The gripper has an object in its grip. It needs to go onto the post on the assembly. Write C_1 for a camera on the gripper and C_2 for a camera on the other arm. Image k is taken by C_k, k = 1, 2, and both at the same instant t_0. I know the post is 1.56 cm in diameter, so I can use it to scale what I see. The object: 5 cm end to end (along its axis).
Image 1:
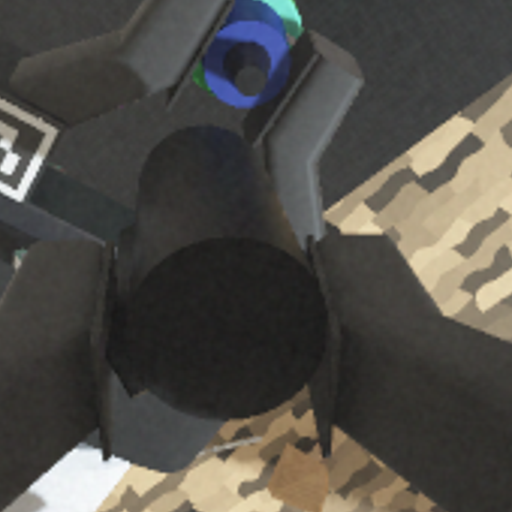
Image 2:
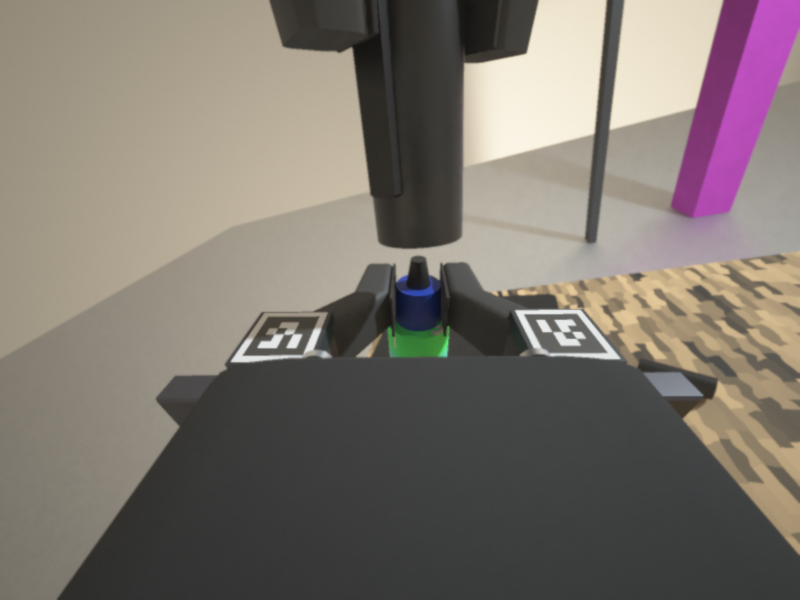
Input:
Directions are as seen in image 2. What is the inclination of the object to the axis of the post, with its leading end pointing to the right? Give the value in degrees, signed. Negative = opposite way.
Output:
3

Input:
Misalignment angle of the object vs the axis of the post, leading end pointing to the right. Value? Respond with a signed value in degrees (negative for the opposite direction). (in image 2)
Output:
3

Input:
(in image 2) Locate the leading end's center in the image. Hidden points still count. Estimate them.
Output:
x=419, y=237

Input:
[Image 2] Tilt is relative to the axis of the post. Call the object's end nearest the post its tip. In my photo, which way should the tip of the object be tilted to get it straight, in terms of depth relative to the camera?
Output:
Away from the camera

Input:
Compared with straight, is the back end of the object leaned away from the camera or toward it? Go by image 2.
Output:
Away from the camera

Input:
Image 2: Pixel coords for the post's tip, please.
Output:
x=418, y=258

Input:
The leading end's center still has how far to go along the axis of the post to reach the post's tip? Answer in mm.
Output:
12 mm

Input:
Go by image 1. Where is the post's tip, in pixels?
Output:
x=250, y=81

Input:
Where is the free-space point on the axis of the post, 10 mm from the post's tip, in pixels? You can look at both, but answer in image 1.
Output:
x=255, y=103

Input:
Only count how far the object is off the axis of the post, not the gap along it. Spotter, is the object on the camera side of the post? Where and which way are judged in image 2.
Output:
Yes

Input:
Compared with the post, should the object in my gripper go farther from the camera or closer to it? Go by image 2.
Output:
It should go farther from the camera.

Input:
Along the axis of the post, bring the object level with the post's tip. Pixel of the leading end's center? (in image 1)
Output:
x=201, y=158

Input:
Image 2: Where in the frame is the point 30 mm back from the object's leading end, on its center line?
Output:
x=410, y=75

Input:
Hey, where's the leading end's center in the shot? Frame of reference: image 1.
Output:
x=202, y=189

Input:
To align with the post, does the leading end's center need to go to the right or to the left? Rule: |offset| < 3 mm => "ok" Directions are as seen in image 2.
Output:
ok

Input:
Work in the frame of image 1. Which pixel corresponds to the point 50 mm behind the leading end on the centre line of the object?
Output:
x=227, y=332

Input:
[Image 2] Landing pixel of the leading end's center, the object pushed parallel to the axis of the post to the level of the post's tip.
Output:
x=419, y=283

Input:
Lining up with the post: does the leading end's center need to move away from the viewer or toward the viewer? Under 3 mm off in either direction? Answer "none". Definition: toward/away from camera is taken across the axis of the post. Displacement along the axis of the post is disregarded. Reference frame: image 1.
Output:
toward

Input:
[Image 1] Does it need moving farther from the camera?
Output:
No.
